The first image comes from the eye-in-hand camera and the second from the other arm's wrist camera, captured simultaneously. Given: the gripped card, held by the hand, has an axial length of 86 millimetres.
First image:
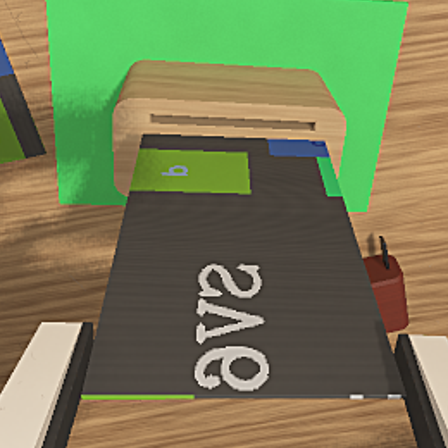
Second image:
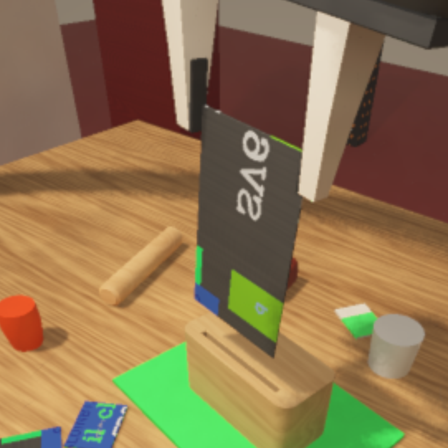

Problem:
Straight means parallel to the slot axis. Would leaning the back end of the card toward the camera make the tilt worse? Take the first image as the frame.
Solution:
No
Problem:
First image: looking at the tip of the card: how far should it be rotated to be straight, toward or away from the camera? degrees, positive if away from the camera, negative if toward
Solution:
+4.7°
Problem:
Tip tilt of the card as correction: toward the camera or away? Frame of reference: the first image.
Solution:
As correction, the tip should be tilted 4.7° away from the camera.
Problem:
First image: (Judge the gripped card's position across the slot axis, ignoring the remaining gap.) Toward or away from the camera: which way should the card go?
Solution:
Away from the camera
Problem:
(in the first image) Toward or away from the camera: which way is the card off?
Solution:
Toward the camera
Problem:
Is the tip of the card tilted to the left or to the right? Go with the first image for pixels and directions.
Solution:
The tip is tilted to the right.
